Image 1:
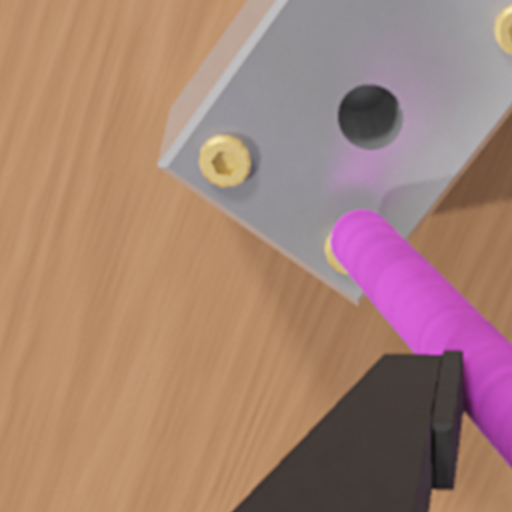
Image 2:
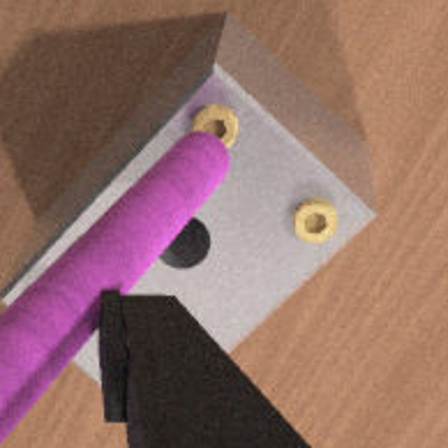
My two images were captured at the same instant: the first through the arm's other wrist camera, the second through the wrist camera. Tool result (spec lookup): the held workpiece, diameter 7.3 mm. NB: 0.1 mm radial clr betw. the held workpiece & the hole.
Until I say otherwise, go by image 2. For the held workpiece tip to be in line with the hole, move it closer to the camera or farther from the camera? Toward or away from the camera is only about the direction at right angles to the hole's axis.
farther
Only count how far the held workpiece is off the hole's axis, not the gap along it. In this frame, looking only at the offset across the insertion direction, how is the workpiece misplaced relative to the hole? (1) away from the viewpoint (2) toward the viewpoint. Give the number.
2
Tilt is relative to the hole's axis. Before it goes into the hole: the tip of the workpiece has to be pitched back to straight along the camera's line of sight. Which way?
Away from the lens
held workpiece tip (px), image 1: (361, 240)
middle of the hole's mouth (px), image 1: (370, 117)
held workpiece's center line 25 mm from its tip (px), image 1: (424, 308)
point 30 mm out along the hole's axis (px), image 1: (392, 186)
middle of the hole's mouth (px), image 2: (181, 241)
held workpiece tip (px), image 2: (200, 160)
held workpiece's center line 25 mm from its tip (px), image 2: (139, 226)
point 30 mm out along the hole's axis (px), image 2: (158, 335)
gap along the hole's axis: 5.9 mm
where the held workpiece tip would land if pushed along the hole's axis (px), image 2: (204, 146)
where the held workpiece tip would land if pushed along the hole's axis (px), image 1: (358, 225)
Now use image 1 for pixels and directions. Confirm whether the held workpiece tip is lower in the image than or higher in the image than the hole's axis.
lower
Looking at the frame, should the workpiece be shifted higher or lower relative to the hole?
Higher
